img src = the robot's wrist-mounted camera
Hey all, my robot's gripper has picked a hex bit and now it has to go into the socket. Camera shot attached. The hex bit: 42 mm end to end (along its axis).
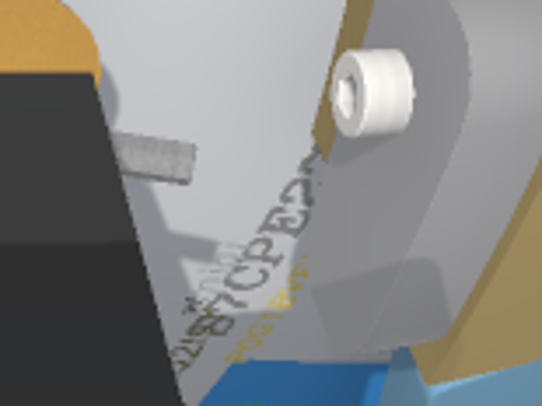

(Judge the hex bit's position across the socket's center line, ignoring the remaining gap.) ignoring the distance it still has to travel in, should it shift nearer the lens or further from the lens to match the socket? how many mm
further from the lens, 10.6 mm

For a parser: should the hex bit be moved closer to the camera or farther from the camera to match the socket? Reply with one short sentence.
It should be moved farther from the camera.

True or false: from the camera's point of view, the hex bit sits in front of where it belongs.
True

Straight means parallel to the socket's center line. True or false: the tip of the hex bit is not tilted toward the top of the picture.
True

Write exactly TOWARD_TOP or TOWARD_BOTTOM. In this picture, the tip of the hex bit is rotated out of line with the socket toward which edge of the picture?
TOWARD_BOTTOM

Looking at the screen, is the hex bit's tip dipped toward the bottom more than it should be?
Yes

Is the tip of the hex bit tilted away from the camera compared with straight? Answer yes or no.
no

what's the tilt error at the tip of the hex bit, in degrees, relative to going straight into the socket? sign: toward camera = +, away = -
+14°

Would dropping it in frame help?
No
